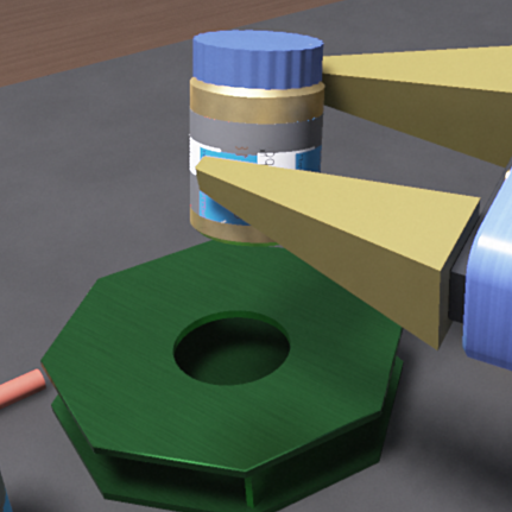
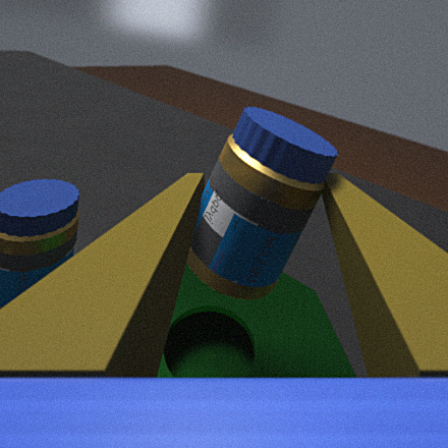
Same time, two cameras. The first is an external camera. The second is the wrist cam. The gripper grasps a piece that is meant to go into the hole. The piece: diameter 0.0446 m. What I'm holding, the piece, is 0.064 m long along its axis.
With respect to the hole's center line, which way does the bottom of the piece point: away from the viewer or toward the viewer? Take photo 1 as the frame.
Toward
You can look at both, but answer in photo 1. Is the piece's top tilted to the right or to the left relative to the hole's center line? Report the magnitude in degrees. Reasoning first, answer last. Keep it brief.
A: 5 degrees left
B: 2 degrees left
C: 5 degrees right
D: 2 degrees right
Bottom at [254, 226]
50 mm back along its center line: [257, 83]
If it were straight, that would be at [245, 94]
The difference has a component of 14.1 px to the right
At about 3.07 px/mm, that's 14.1 / 3.07 = 4.6 mm
Its top leans asin(4.6 / 50) = 5° that way, so its bottom points to the left
Final answer: C
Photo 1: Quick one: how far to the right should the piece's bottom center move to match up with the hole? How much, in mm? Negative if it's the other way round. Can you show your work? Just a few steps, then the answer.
Bottom at [254, 226], hole at [231, 346]
Gap along the axis ≈ 58.9 mm
Pushed straight in, it lands at [262, 355]
Its miss has a component of 30.2 px to the right
Scale that way ≈ 2.58 px/mm
Offset = 30.2 / 2.58 = 11.7 mm
Final answer: -11.7
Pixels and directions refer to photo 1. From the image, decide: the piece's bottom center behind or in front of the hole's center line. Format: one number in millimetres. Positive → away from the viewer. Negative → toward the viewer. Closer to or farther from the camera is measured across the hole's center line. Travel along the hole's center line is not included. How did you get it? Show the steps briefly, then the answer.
Photo 1: bottom at [254, 226], hole at [231, 346]
Photo 2: bottom at [228, 260], hole at [210, 343]
Let g be the gap along the axis, d the offset away from photo 1's camera, and s the offset to the right in photo 1
s ≈ 11.7 mm
In photo 1 it looks 41.0 mm out along the axis: 0.78 g + 0.63 d - 0.01 s = 41.0
In photo 2 it looks 0.8 mm across the axis (right is positive): 0.82 d + 0.57 s = 0.8
Solving: g = 58.5 mm, d = -7.2 mm
Final answer: -7.2
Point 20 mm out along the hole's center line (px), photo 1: [228, 305]
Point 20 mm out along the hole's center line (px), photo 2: [217, 310]
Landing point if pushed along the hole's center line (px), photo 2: [207, 371]
